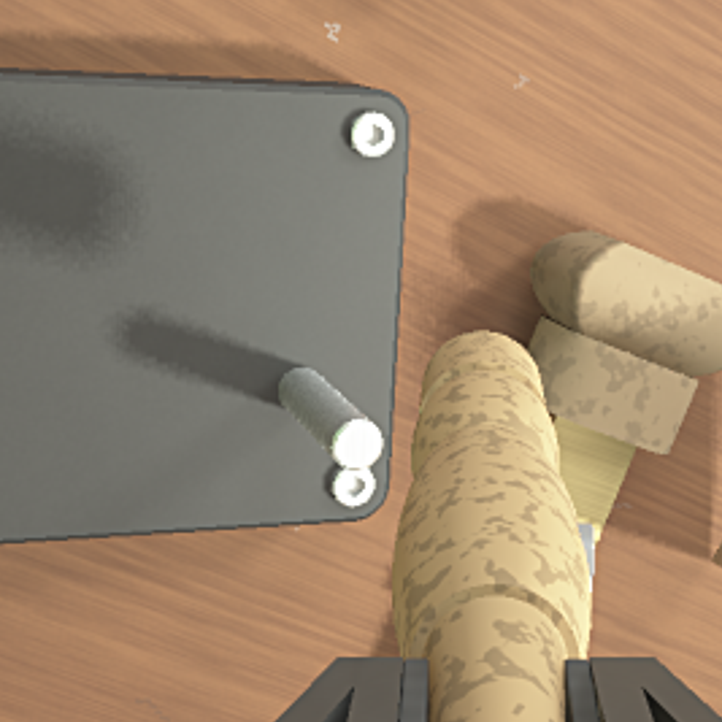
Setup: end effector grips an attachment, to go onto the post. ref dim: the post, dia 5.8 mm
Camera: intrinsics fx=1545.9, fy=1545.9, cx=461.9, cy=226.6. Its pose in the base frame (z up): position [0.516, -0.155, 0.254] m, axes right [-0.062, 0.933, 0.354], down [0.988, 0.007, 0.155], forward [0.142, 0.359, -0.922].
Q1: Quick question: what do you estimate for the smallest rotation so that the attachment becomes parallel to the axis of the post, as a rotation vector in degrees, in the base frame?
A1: [-21, 0, 0]
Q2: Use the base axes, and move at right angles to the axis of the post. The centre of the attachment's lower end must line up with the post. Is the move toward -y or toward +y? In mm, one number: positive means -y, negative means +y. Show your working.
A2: Move to the right ≈ -8.3 mm, along [-0.07, 1.00, 0.00]
Move toward the bottom of the picture ≈ 9.7 mm, along [1.00, 0.07, 0.00]
y: -8.3 × 1.0 + 9.7 × 0.07 = -7.6 mm
=> 7.6
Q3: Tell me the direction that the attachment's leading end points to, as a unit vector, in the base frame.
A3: [-0.01, 0.35, -0.94]
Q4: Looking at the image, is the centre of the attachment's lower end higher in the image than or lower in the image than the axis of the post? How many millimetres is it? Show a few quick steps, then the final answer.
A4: Leading end at [481, 389], post at [358, 446]
Gap along the axis ≈ 15.8 mm
Pushed straight on, it lands at [429, 353]
Its miss has a component of 85.8 px toward the top of the picture
Scale that way ≈ 8.81 px/mm
Offset = 85.8 / 8.81 = 9.7 mm
=> 9.7 mm higher
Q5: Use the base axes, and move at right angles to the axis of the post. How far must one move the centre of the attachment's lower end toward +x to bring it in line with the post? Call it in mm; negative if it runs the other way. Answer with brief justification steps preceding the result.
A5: Move to the right ≈ -8.3 mm, along [-0.07, 1.00, 0.00]
Move toward the bottom of the picture ≈ 9.7 mm, along [1.00, 0.07, 0.00]
x: -8.3 × -0.07 + 9.7 × 1.0 = 10.3 mm
=> 10.3
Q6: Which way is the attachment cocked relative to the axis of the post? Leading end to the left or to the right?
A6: right
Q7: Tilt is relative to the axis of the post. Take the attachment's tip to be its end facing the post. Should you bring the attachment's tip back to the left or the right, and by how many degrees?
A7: The left, 21°
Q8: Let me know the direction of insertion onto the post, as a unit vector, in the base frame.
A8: [0.00, 0.00, -1.00]
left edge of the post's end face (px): [332, 449]
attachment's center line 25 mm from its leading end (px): [485, 463]
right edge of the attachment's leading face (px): [541, 388]
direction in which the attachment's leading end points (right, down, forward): [0.00, -0.15, 0.99]
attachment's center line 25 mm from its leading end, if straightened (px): [587, 462]
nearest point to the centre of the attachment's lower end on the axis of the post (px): [404, 491]
